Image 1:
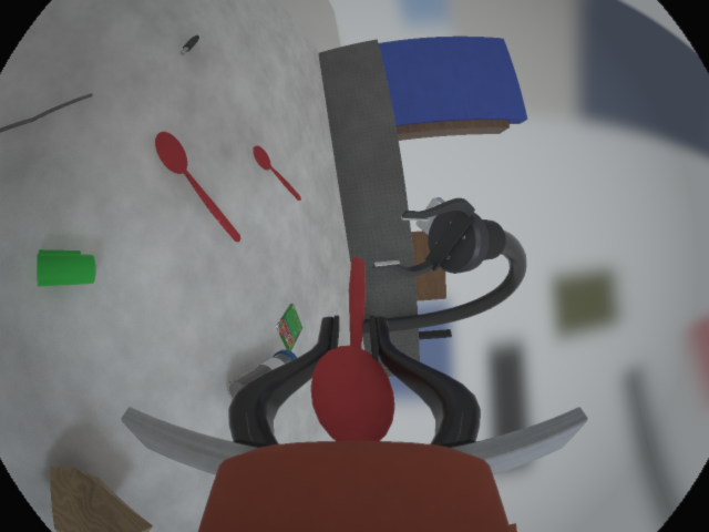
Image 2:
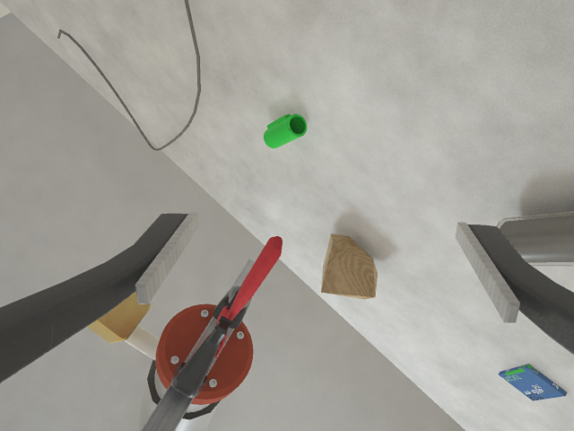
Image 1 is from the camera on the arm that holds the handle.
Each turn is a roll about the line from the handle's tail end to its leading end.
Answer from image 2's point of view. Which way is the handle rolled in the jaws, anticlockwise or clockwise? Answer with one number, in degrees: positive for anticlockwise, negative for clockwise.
21
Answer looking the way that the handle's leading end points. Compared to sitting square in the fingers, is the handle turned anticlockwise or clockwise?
Clockwise
